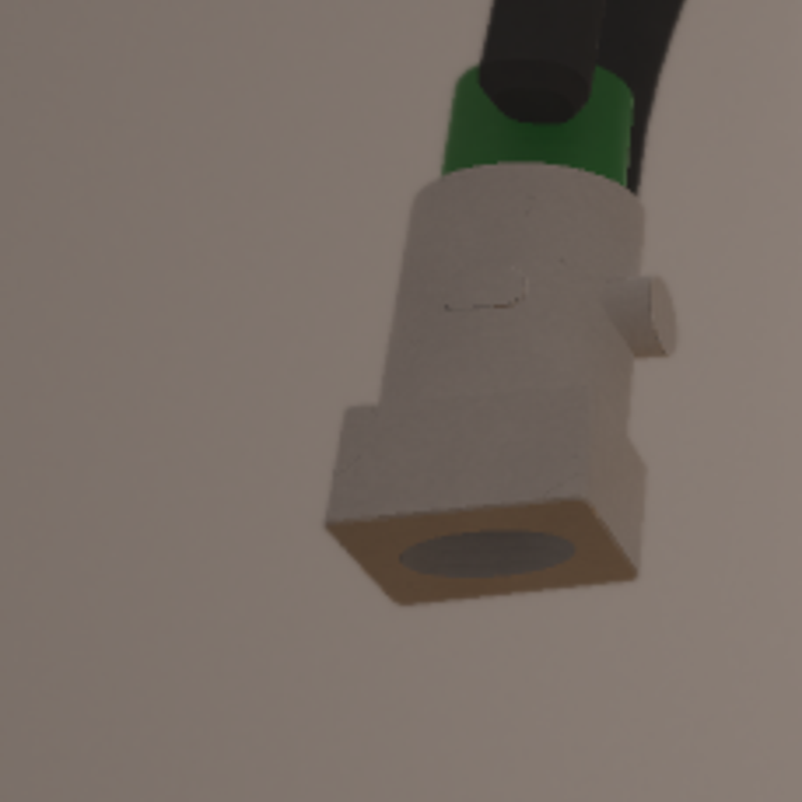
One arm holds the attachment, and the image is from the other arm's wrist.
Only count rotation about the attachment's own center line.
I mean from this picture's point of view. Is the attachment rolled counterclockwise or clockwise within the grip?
Counterclockwise
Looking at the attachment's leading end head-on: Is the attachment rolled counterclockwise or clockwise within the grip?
Counterclockwise
